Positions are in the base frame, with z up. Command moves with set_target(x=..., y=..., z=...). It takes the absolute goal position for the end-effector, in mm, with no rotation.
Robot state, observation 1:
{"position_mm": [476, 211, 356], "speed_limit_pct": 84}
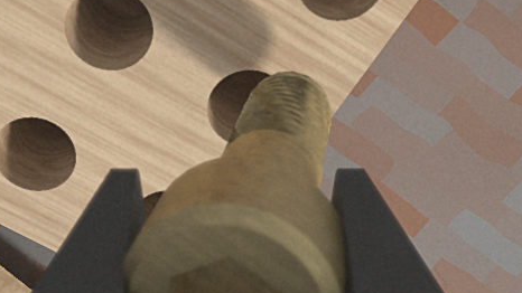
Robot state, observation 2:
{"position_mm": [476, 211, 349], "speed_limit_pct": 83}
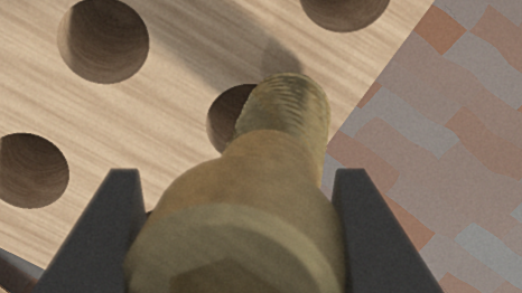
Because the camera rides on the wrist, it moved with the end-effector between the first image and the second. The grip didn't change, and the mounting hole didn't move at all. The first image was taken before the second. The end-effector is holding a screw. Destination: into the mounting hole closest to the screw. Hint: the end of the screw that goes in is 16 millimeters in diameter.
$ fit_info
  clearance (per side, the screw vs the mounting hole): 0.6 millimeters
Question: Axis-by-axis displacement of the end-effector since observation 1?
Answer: [0, 0, -7]

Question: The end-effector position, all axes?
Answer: [476, 211, 349]

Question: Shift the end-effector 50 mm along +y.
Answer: set_target(x=476, y=261, z=349)
